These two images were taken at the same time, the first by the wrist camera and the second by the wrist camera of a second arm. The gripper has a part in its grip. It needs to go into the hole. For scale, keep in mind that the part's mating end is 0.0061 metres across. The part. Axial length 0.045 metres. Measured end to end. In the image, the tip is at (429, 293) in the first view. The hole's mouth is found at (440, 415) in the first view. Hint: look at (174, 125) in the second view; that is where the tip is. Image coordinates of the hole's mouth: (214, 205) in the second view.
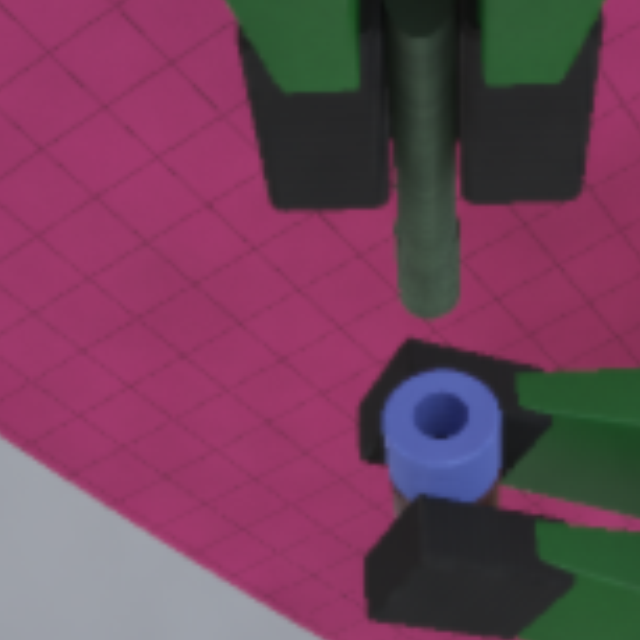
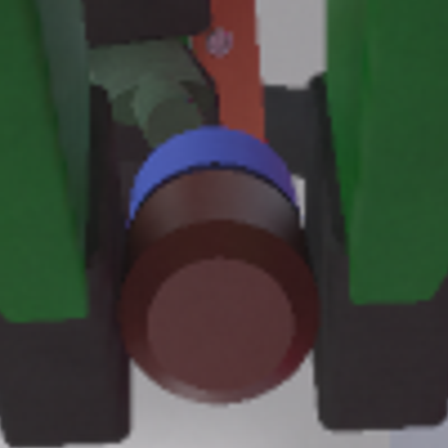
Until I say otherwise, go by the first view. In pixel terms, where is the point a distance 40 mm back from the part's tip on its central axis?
(419, 20)

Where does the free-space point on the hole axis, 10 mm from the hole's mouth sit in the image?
(437, 364)

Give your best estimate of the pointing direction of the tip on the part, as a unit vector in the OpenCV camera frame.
[0.00, 0.56, 0.83]

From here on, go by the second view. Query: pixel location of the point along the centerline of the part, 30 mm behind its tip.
(136, 59)

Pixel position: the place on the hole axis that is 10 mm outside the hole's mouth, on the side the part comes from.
(212, 169)

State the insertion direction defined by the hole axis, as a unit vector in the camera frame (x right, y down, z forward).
[0.03, 0.48, -0.88]

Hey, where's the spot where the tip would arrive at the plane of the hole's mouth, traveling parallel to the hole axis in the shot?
(171, 212)

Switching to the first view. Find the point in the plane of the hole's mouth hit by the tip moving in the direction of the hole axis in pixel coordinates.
(439, 441)

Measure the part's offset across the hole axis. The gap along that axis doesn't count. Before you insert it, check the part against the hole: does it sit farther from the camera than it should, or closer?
Closer

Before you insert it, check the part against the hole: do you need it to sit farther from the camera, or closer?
Farther

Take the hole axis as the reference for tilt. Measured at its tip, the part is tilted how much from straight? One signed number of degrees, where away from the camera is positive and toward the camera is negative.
+9°

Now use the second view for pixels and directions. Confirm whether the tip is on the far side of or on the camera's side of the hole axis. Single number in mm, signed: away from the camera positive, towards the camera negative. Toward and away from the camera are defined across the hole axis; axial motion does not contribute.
0.6
